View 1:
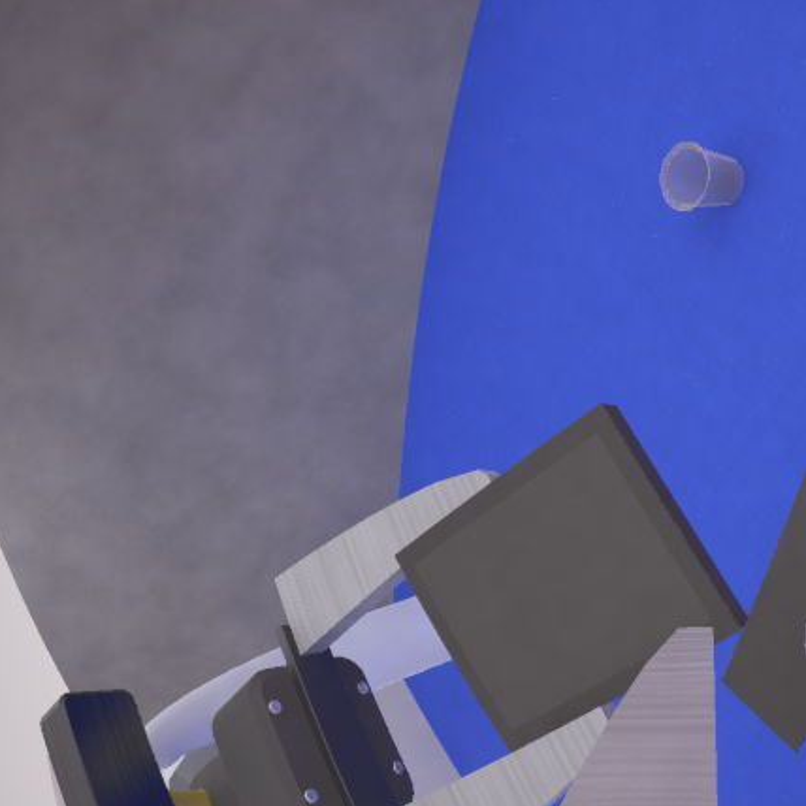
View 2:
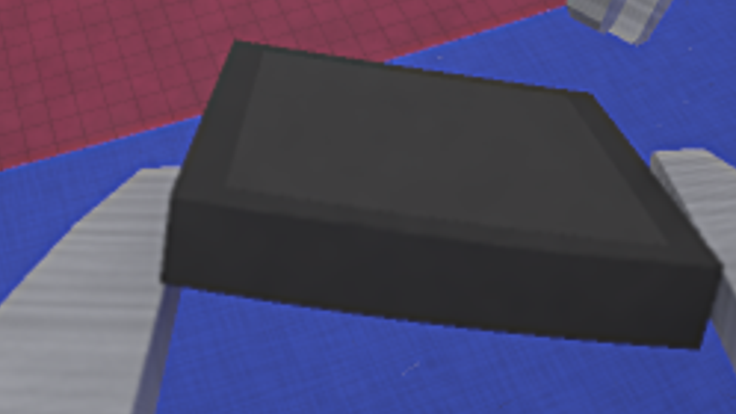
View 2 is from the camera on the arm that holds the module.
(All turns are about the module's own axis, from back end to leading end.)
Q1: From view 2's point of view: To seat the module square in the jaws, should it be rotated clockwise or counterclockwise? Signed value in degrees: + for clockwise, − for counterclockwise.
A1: -11
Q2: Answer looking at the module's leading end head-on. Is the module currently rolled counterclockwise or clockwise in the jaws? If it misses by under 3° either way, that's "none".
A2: Counterclockwise
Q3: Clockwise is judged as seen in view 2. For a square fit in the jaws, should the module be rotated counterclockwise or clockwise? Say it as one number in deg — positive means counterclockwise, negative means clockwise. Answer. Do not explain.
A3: 11
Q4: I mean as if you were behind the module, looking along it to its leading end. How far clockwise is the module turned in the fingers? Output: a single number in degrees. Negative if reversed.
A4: 11
